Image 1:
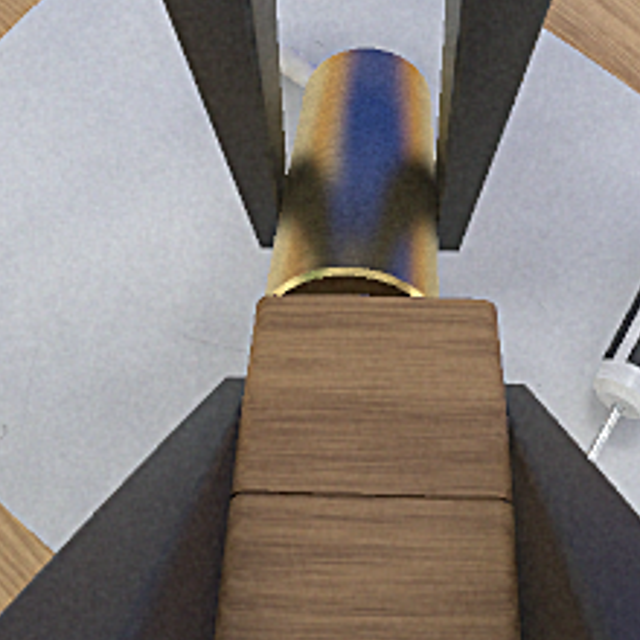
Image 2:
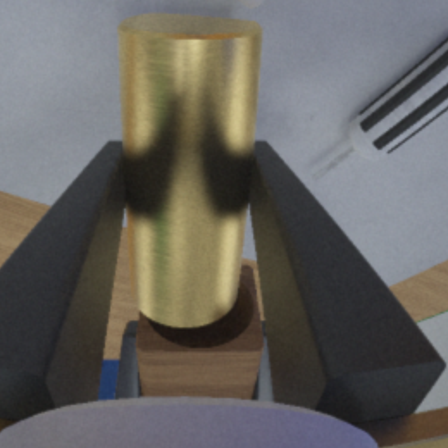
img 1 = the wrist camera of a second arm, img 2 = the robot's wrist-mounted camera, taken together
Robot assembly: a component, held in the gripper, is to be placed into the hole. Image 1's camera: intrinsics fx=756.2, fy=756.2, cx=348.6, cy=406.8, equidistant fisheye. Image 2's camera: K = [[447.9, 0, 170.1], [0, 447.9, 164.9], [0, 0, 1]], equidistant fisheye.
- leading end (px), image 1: (349, 336)
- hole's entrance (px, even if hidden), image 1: (375, 366)
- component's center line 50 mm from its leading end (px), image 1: (360, 187)
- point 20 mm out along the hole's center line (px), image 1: (377, 292)
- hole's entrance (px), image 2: (199, 304)
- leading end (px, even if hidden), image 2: (184, 290)
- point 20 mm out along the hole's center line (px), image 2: (200, 265)
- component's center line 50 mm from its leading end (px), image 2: (187, 165)
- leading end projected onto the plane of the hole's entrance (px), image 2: (184, 304)
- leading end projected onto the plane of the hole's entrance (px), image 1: (347, 366)
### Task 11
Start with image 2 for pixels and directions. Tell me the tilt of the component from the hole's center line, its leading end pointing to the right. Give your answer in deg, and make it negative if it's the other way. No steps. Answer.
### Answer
-1
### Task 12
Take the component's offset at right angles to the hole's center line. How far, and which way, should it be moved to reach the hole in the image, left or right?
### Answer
6 mm right
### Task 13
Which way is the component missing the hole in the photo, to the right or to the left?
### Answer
It's missing it to the left.
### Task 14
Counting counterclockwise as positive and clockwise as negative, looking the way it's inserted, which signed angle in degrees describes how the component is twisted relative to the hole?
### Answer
-22°
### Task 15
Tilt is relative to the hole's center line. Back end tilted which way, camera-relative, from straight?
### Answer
Away from the camera.
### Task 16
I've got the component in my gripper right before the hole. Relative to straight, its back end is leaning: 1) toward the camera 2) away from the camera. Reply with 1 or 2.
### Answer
2
